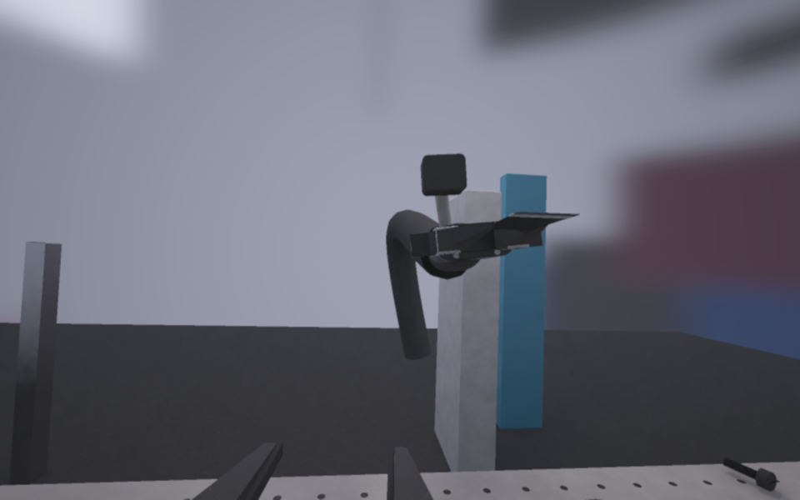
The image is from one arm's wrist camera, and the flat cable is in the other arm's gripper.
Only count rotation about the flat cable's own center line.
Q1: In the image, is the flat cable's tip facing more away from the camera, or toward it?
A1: Toward
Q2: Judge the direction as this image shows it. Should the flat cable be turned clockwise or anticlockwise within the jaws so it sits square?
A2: Anticlockwise
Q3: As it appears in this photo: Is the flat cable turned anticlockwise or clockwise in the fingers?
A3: Clockwise
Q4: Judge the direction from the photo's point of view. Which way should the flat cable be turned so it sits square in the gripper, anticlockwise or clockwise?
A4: Anticlockwise
